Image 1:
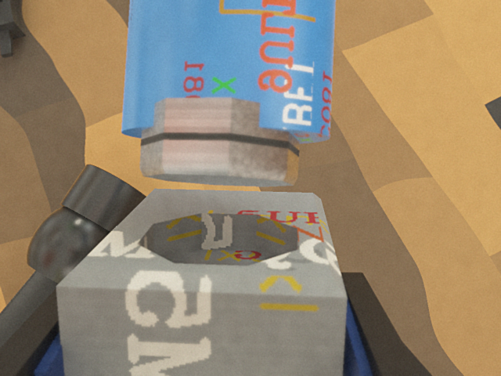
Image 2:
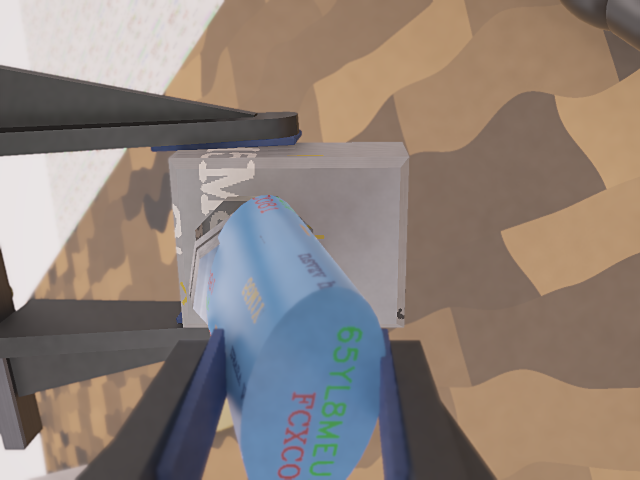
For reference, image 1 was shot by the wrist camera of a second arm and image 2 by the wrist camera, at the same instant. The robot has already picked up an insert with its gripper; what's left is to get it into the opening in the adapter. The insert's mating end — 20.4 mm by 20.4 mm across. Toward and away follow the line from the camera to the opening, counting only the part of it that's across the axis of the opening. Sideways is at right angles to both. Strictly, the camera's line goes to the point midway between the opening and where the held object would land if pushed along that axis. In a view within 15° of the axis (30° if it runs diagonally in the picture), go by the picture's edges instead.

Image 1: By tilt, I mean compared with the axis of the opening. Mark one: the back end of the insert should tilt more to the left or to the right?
left
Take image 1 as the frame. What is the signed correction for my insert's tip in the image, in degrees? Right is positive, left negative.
3°
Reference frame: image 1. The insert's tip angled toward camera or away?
toward
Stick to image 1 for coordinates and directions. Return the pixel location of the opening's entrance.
(221, 235)
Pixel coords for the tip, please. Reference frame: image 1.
(219, 181)
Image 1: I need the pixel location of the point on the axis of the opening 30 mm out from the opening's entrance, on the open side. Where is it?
(220, 14)
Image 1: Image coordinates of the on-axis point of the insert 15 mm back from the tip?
(225, 74)
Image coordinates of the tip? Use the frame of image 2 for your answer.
(249, 267)
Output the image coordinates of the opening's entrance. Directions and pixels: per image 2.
(255, 253)
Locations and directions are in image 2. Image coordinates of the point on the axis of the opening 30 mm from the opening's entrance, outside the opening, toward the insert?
(229, 323)
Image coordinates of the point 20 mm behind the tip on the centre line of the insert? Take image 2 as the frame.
(272, 316)
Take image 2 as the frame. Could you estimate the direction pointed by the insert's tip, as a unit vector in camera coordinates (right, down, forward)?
[-0.27, -0.33, 0.91]
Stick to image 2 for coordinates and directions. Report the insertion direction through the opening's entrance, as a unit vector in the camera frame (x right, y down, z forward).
[0.03, -0.32, 0.95]
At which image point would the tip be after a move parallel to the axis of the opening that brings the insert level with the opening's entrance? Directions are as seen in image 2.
(255, 252)
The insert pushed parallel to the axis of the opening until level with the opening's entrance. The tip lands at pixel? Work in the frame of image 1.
(219, 235)
